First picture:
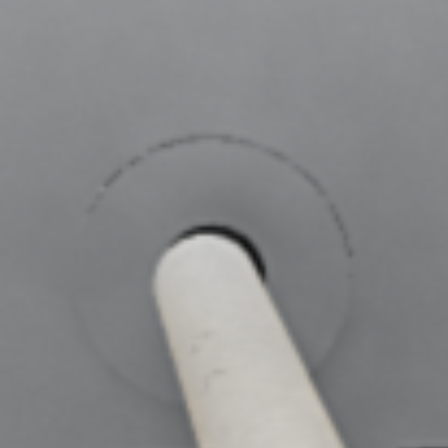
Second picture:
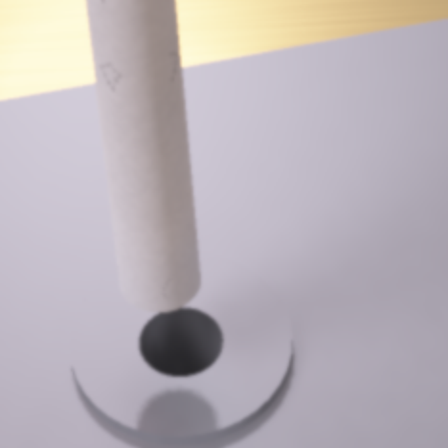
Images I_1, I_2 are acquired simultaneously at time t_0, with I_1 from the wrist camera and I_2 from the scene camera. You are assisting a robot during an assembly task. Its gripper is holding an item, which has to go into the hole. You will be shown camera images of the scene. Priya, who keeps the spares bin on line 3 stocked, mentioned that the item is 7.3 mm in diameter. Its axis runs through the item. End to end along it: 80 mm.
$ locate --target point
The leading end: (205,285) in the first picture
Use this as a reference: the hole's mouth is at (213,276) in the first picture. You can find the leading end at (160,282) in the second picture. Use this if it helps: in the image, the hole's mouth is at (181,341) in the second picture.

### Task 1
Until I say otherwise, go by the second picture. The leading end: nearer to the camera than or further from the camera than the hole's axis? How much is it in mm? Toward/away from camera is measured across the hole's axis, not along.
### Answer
nearer, 0.2 mm
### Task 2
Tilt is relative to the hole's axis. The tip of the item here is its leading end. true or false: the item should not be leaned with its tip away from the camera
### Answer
false
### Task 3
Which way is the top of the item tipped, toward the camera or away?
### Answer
away
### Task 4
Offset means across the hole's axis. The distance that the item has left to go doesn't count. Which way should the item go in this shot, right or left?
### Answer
It should go right.
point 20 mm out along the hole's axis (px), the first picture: (199,335)
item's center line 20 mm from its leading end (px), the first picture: (231,351)
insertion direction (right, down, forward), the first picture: [-0.05, -0.29, 0.96]
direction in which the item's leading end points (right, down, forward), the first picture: [-0.18, -0.29, 0.94]
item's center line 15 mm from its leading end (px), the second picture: (147,161)
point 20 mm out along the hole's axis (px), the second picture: (169,211)
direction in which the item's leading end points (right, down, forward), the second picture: [0.05, 0.62, 0.78]
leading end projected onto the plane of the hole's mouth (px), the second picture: (166,344)
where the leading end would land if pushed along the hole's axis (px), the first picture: (212,259)
